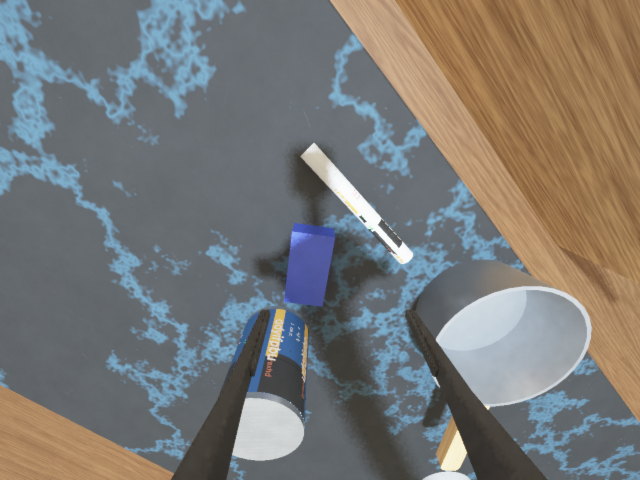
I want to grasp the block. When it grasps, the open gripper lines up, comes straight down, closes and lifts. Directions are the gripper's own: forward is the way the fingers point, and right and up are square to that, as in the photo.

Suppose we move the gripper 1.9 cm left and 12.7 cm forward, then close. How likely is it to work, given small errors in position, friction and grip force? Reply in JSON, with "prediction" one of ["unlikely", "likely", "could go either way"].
{"prediction": "could go either way"}

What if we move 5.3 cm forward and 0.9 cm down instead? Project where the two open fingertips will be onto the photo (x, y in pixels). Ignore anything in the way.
(283, 275) and (380, 275)

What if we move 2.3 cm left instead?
(225, 312) and (360, 312)

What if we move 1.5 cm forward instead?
(274, 295) and (397, 296)

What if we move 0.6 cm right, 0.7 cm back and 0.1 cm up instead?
(280, 320) and (422, 320)

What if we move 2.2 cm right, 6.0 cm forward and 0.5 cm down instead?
(314, 265) and (409, 265)

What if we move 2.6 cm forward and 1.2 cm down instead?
(278, 301) and (390, 301)

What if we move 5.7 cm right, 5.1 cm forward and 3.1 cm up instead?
(368, 222) and (475, 223)

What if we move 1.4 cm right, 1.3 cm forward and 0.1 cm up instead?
(299, 296) and (423, 296)
